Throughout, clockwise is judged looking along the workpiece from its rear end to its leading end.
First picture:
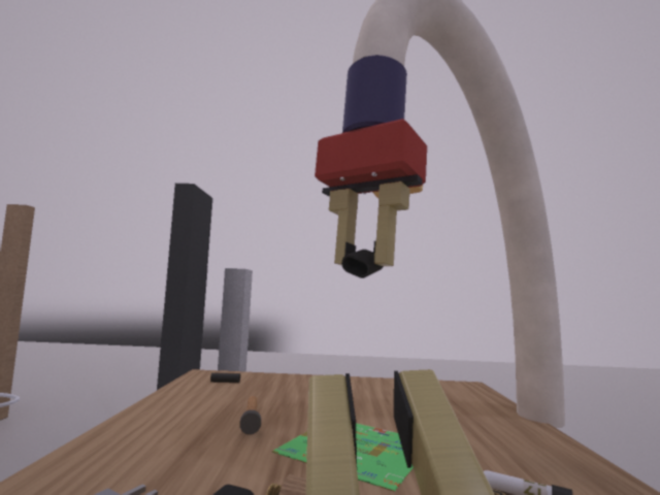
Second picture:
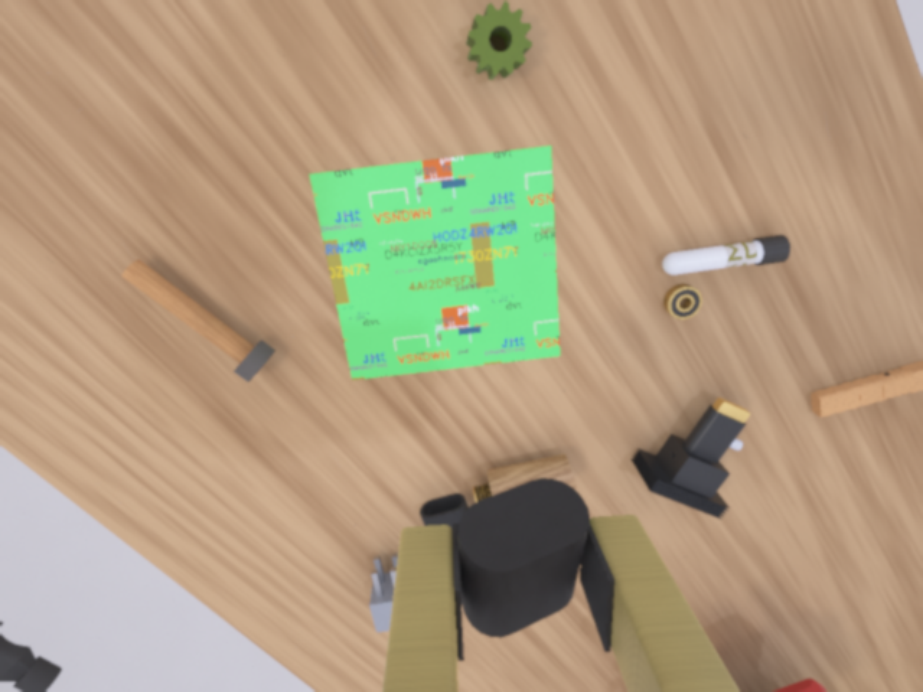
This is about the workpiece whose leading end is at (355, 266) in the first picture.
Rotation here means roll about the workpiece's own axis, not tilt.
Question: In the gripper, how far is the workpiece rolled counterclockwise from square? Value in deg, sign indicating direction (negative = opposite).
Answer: 21
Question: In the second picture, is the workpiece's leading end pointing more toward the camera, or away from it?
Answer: Away
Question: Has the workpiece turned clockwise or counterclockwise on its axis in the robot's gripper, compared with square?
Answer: Counterclockwise
